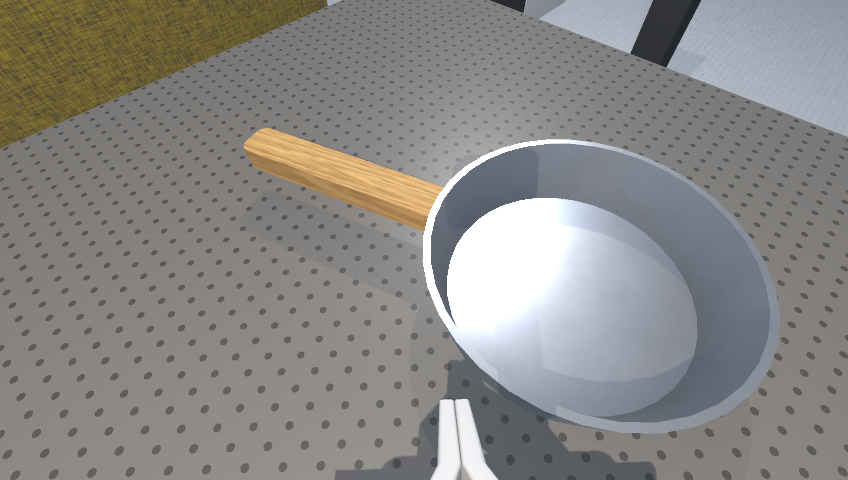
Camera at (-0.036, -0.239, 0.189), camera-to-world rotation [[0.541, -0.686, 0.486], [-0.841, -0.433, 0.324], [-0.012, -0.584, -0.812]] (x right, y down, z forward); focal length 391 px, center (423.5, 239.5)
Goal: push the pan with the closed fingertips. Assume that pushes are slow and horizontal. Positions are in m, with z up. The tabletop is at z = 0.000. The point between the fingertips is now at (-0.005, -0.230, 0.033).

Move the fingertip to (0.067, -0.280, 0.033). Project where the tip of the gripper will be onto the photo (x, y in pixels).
(645, 331)

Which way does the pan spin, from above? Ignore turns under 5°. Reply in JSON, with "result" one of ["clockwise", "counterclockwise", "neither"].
{"result": "counterclockwise"}

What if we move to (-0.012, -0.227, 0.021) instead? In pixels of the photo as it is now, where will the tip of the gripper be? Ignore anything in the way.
(435, 436)

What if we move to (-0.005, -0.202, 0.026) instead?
(392, 381)
